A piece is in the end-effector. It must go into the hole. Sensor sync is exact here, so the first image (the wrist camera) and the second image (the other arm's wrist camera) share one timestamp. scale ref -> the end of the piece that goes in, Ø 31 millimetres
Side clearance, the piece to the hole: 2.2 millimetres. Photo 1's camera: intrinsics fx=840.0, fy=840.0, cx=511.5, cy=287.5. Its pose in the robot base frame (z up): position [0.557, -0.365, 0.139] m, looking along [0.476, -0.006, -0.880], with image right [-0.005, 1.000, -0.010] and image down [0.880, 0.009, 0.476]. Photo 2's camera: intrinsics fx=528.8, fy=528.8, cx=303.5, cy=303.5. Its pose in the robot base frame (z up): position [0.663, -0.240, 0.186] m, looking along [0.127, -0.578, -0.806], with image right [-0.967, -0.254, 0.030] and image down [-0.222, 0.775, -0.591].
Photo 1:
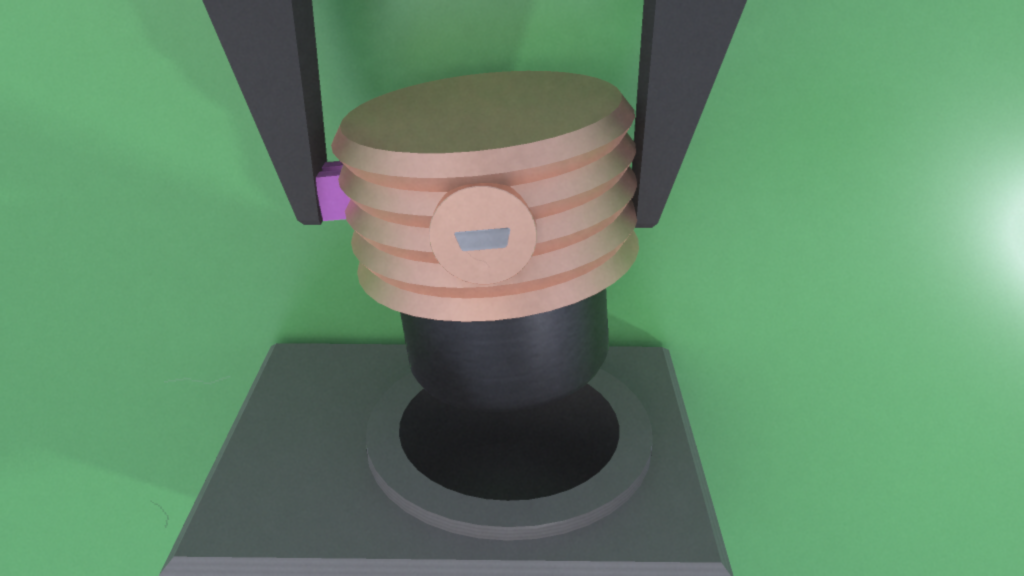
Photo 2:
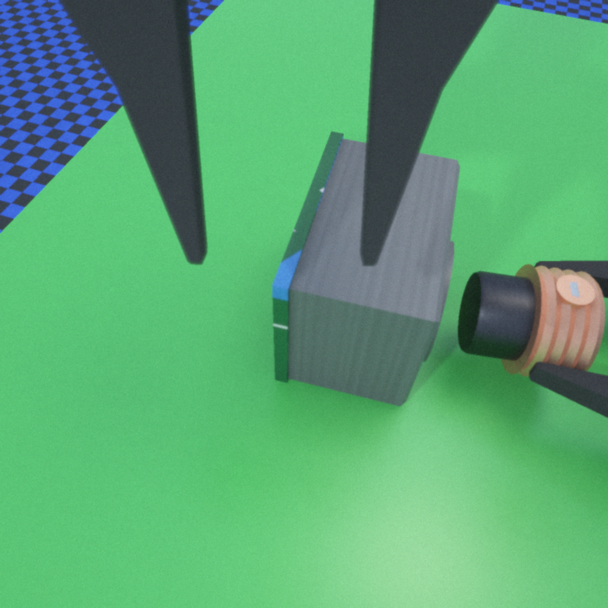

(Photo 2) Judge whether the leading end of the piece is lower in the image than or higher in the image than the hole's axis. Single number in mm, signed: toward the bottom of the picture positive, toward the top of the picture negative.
1
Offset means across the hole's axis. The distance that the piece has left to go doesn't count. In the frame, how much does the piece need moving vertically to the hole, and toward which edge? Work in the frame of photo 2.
1 mm, toward the top edge
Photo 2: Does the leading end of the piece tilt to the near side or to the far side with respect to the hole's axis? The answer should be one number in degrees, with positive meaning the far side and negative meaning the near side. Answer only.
-4.2
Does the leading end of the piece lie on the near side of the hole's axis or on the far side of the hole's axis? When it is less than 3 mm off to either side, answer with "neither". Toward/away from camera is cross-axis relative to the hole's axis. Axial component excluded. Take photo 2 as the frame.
neither
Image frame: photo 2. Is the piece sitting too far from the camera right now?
Yes
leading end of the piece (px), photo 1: [509, 355]
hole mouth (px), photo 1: [509, 424]
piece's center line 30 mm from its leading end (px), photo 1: [488, 174]
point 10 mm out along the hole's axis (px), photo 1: [509, 372]
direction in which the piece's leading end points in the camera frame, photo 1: [0.10, 0.88, 0.46]
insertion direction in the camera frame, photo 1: [-0.01, 0.88, 0.48]
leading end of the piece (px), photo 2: [468, 311]
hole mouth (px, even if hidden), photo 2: [437, 301]
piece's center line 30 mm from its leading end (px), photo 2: [551, 323]
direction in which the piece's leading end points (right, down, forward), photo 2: [-0.99, -0.15, 0.06]
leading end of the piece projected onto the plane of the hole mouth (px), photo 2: [436, 304]
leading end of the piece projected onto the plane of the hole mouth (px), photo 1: [509, 417]
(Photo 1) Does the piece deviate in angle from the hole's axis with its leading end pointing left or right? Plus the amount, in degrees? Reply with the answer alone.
right, 5.9°
